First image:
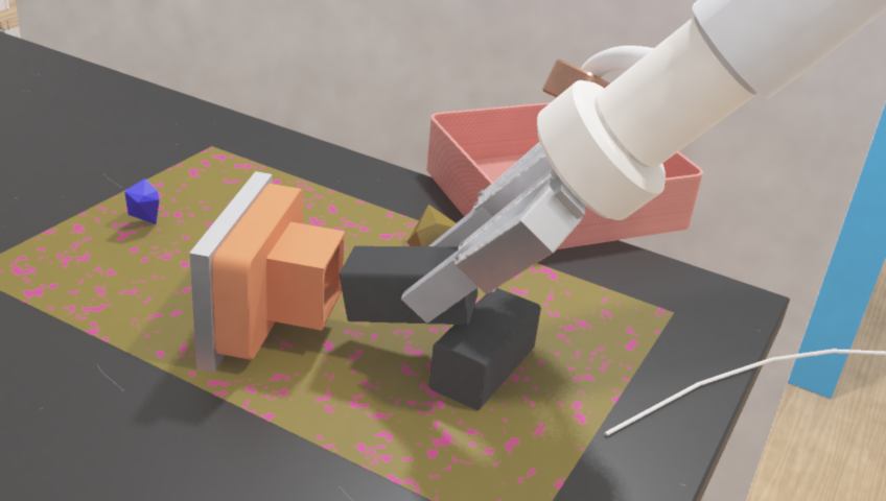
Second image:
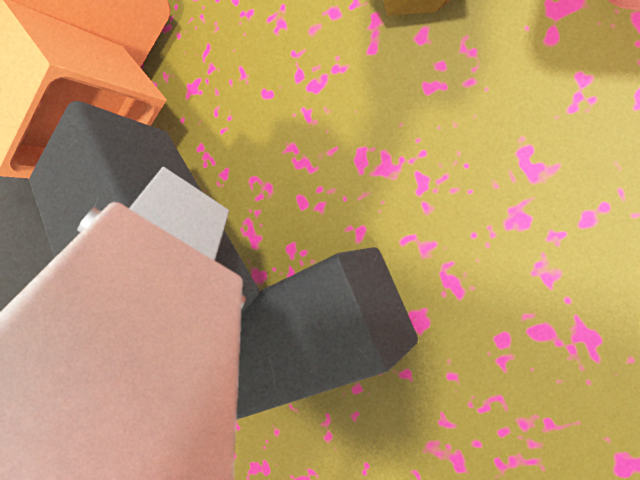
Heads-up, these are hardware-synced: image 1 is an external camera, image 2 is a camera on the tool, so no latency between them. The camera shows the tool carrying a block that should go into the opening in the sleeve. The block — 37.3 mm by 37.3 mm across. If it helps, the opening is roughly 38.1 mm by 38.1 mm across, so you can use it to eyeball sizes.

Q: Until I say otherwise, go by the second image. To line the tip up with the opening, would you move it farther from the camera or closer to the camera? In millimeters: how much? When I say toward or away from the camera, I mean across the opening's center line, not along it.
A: 0.0 mm

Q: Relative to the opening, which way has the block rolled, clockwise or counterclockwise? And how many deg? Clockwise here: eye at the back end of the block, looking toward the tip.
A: 0.0°

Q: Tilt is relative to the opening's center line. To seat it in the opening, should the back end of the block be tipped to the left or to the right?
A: right

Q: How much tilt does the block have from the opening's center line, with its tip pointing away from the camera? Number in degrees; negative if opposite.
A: 8.3

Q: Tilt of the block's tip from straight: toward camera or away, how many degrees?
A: Away, 8.3°
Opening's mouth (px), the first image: (333, 280)
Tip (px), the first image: (351, 283)
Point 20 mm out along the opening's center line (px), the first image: (363, 285)
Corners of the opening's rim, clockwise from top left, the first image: (342, 240), (340, 288), (324, 320), (325, 270)
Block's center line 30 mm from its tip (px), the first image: (396, 284)
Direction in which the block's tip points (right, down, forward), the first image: [-0.97, -0.01, 0.23]
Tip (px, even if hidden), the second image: (102, 156)
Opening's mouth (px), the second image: (87, 135)
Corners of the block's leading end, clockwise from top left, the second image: (72, 99), (169, 133), (125, 199), (28, 181)
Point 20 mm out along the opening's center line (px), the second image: (113, 171)
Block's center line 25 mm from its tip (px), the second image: (123, 202)
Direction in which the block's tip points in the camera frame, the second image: [-0.52, -0.72, 0.46]
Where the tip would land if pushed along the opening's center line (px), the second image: (87, 135)
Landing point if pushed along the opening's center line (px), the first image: (333, 280)

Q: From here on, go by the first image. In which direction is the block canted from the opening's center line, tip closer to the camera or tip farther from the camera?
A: Farther
